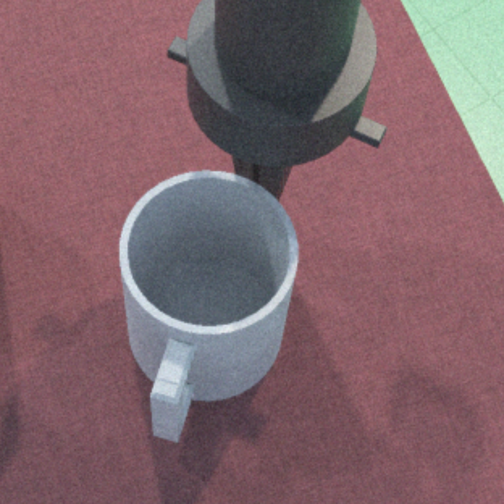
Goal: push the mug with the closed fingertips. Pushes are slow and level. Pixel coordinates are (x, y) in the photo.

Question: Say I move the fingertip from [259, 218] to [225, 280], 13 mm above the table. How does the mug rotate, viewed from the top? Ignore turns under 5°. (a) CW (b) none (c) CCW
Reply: b

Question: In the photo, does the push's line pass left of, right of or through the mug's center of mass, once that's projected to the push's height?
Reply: Through it
